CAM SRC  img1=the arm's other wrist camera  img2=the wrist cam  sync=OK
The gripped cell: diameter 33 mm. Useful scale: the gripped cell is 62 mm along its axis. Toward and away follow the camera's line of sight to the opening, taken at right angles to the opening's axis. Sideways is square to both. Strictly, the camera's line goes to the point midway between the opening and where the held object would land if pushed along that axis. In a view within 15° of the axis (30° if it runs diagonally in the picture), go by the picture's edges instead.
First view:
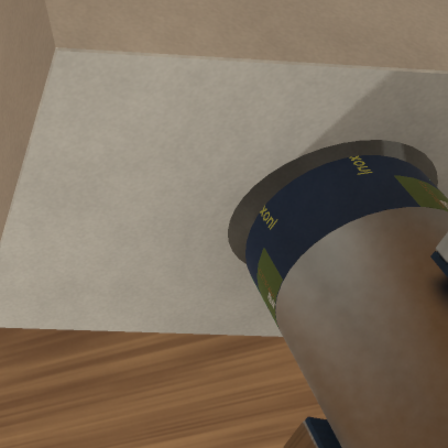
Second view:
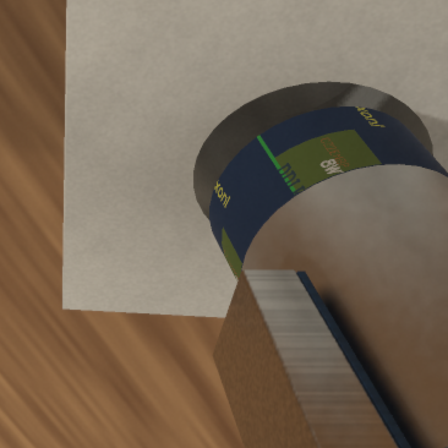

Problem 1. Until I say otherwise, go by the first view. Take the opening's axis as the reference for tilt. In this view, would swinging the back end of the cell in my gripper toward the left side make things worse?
No
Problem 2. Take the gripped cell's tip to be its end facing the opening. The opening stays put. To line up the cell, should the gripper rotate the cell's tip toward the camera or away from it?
Rotate the tip 12° toward the camera.
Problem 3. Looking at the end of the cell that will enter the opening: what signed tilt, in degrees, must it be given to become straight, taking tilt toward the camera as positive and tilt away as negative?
12°
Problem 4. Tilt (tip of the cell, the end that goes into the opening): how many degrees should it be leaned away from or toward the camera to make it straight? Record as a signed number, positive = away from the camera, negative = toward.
-12°
